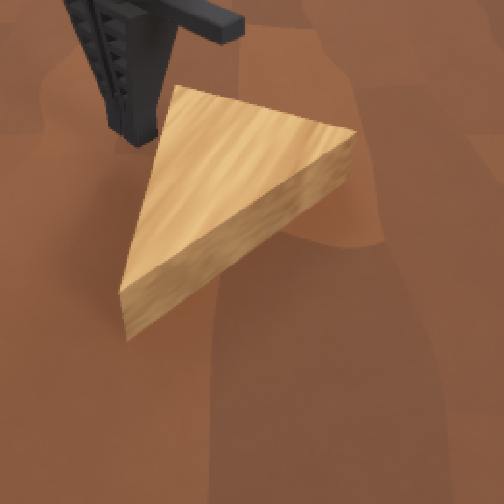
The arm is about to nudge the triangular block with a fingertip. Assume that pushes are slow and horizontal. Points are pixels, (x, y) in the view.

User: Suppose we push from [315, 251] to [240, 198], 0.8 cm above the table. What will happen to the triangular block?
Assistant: It slides along with almost no turn.
